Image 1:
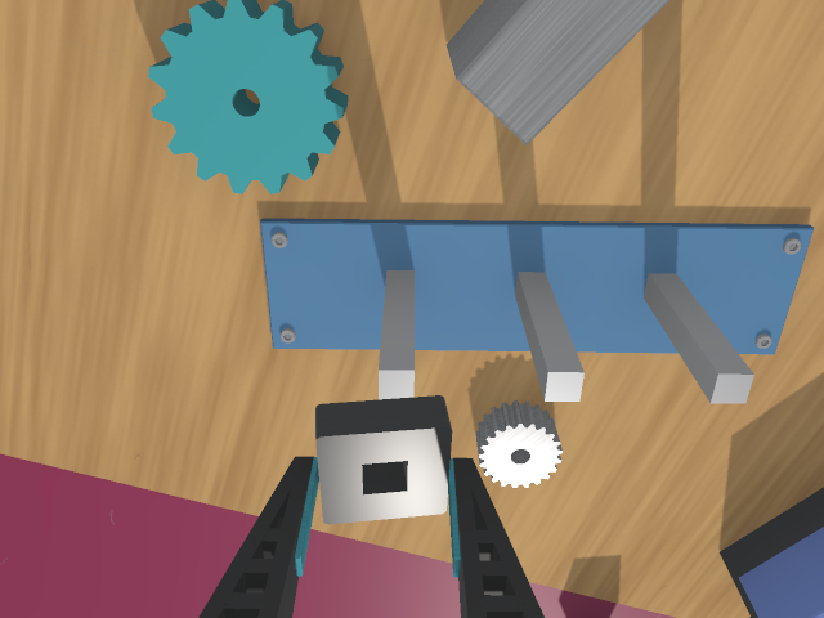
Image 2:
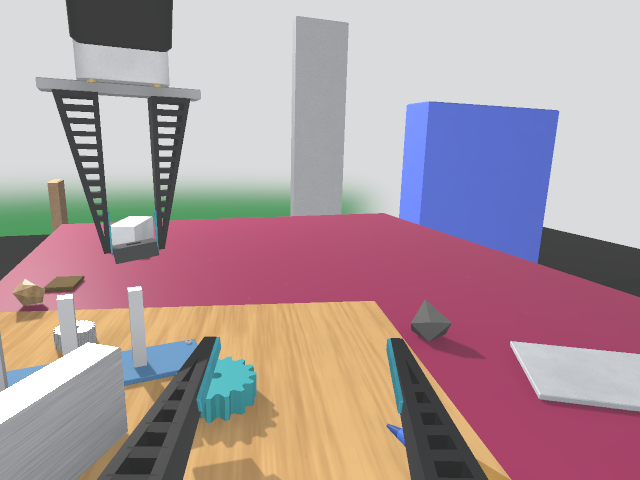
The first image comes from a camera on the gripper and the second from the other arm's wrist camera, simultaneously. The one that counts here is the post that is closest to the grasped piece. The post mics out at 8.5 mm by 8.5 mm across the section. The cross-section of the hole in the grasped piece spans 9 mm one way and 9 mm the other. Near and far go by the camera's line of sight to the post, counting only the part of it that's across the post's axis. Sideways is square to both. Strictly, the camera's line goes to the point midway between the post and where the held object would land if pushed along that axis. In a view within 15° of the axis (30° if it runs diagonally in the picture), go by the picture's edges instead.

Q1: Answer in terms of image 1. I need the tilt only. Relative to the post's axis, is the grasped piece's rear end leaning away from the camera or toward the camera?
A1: Away
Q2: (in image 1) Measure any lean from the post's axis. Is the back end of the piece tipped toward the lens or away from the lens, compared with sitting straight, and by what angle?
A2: Away from the lens, 7°
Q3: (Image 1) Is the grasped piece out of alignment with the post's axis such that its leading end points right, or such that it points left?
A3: Left
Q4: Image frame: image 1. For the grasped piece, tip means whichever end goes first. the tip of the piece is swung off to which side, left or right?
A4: left
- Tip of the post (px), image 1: [396, 385]
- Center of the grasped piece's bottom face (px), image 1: [381, 443]
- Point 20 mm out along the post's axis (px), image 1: [394, 439]
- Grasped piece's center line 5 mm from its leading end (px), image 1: [383, 462]
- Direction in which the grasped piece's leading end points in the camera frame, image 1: [-0.12, -0.57, 0.81]
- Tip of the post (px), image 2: [134, 288]
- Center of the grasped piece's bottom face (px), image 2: [136, 257]
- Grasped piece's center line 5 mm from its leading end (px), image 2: [135, 249]
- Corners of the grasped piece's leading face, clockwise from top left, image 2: [114, 259], [155, 250], [159, 255], [115, 264]
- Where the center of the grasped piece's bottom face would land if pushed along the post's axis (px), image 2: [139, 288]
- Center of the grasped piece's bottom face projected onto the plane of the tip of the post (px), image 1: [385, 384]
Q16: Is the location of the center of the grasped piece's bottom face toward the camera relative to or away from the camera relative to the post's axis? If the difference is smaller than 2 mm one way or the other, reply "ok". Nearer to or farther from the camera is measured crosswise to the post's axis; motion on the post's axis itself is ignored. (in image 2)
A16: ok
